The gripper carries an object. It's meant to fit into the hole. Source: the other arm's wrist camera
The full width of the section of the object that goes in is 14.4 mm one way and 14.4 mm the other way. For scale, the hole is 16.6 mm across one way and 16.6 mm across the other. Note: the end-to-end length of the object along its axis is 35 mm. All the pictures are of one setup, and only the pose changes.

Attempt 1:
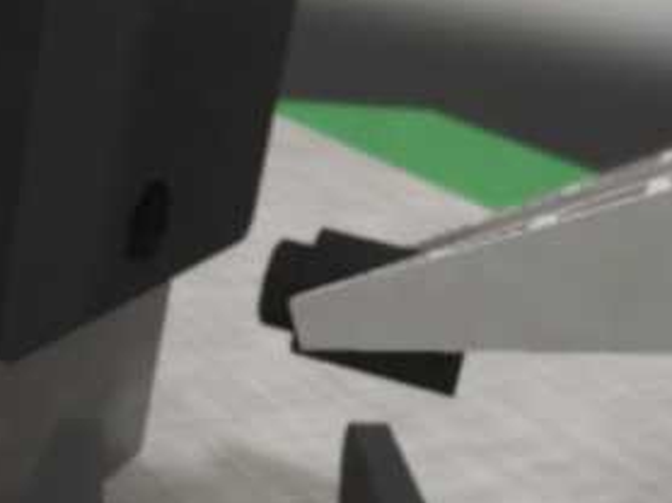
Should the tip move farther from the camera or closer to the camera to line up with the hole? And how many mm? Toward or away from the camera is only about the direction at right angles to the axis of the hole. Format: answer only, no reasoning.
0 mm

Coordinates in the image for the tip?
(270, 280)

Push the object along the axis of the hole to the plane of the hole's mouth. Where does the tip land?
(144, 240)

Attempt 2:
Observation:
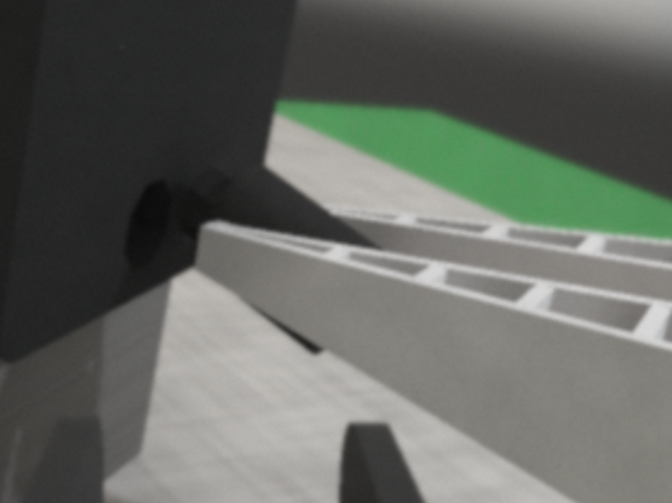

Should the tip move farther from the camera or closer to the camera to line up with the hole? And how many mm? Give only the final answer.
closer, 8 mm

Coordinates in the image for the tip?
(201, 193)

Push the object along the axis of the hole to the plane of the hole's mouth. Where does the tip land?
(177, 186)

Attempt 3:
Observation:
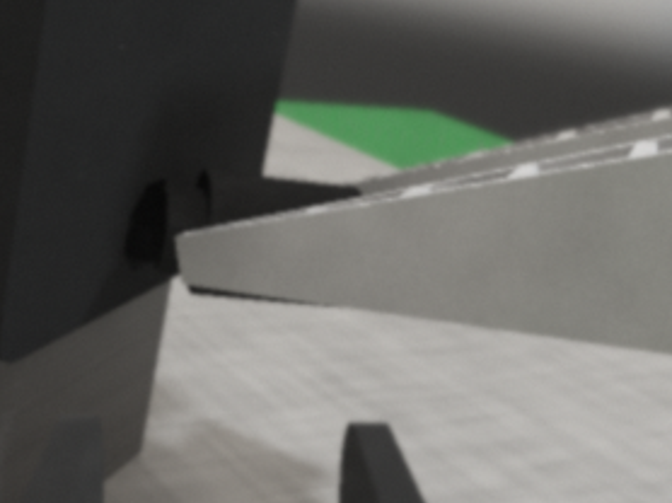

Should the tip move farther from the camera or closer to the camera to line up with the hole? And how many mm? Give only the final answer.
farther, 4 mm

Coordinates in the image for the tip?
(159, 228)

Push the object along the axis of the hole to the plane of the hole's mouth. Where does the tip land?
(139, 222)

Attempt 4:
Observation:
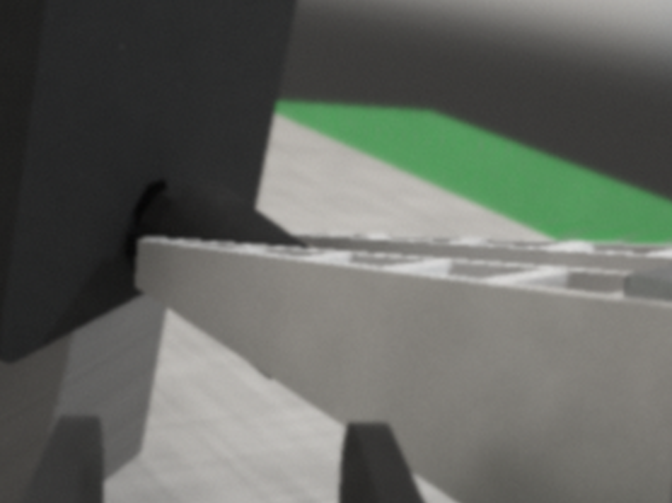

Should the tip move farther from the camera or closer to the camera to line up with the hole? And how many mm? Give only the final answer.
closer, 1 mm

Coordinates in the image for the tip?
(169, 219)

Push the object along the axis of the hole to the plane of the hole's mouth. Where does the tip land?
(154, 215)

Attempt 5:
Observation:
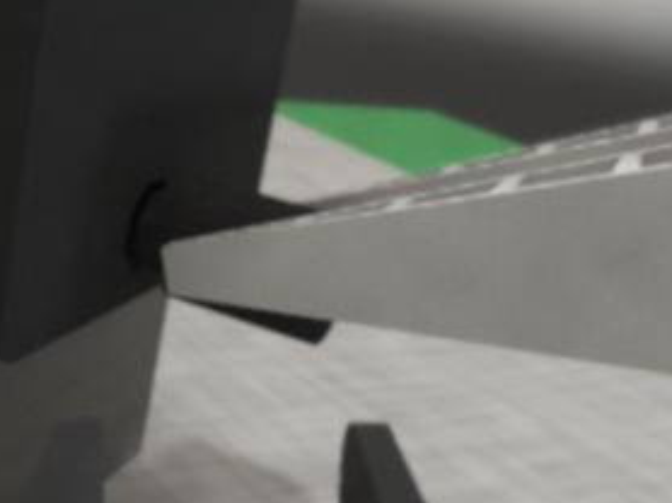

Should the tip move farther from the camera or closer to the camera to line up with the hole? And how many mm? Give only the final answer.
0 mm

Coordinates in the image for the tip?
(153, 226)

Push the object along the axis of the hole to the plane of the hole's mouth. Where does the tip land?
(148, 225)

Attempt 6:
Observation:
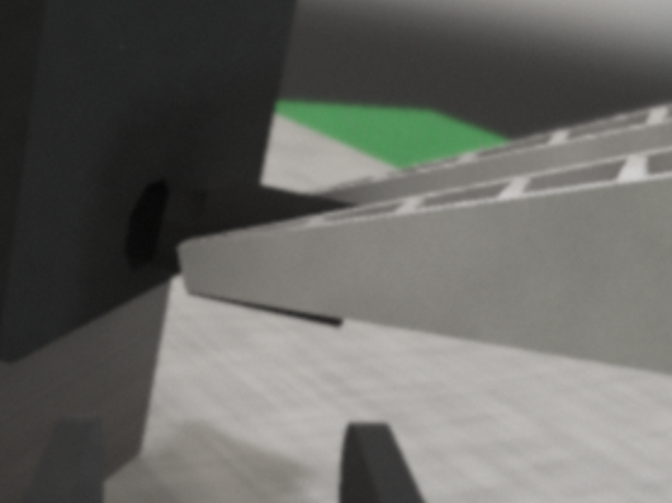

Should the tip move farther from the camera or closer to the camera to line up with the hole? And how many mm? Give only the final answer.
closer, 2 mm

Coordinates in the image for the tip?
(164, 225)

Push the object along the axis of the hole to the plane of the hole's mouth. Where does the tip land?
(153, 222)

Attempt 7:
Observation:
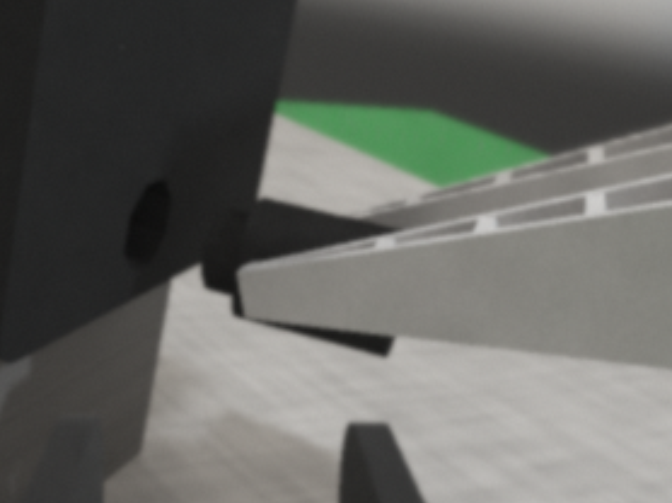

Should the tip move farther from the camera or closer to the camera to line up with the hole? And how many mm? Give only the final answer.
closer, 6 mm

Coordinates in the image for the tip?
(214, 247)

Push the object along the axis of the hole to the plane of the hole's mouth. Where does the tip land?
(160, 231)
